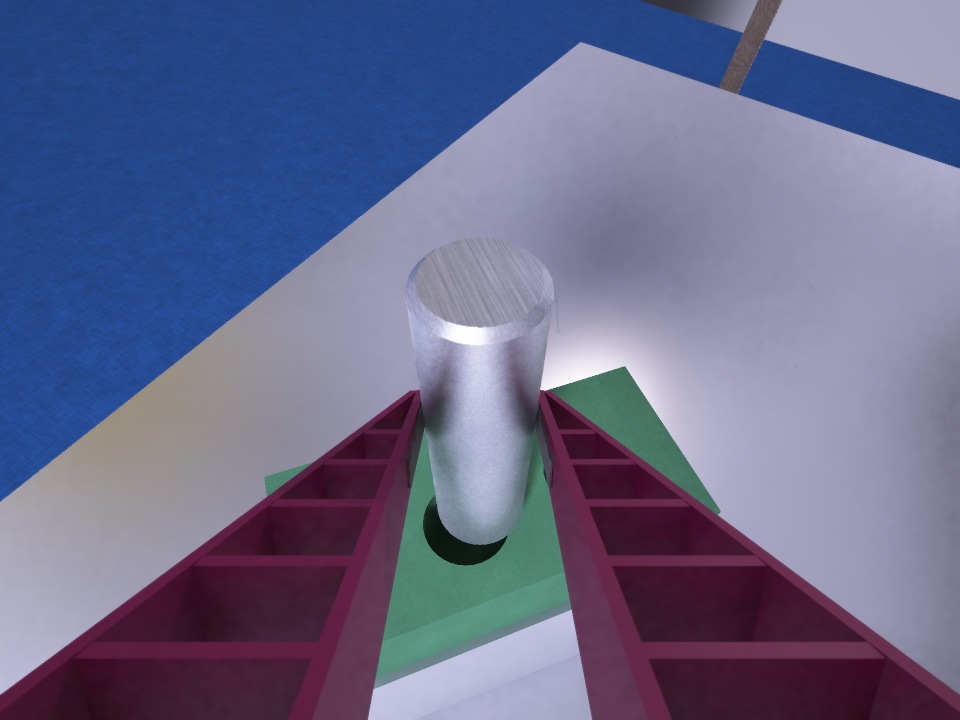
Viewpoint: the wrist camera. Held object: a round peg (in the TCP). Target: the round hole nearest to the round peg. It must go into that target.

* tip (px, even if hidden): [480, 504]
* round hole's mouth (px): [466, 521]
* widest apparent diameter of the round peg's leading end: 72 px
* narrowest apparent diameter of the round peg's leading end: 68 px
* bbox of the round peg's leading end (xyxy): [444, 472, 516, 540]
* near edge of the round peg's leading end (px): [481, 540]
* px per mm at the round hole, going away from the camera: 3.2
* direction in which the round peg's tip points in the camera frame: [0.00, 0.62, 0.79]
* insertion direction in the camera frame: [0.00, 0.62, 0.79]
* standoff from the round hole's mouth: 5.0 mm
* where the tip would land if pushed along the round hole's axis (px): [480, 511]
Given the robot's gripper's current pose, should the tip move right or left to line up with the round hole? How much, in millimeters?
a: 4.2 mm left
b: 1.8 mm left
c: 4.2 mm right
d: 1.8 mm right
a
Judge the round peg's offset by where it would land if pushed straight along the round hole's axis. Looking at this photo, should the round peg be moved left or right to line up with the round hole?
It should be moved left.
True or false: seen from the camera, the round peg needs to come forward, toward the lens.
True
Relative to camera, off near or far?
Far
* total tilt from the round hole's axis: 0.0 degrees
